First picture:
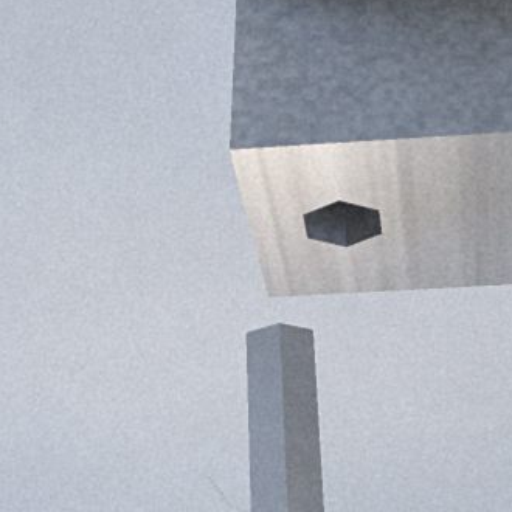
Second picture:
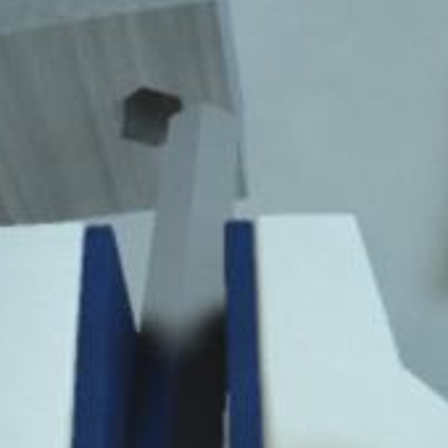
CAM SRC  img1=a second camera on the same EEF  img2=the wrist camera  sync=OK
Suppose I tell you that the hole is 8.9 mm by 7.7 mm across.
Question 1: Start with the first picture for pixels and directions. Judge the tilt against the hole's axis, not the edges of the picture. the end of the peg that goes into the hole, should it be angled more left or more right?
right
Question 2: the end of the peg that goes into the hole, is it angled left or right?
left
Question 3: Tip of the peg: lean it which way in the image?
Right
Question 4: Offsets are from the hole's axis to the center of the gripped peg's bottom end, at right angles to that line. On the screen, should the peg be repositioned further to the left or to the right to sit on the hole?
It should be repositioned further to the right.
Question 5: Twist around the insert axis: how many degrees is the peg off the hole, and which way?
6.5°, clockwise
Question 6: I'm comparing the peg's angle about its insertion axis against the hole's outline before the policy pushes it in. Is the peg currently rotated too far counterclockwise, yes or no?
No.
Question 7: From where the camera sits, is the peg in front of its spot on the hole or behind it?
behind
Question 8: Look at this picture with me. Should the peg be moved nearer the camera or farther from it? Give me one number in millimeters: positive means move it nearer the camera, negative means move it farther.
+5.3 mm
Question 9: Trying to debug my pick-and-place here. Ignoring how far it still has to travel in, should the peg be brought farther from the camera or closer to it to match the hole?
Closer
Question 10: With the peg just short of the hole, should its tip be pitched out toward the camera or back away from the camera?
Back away from the camera
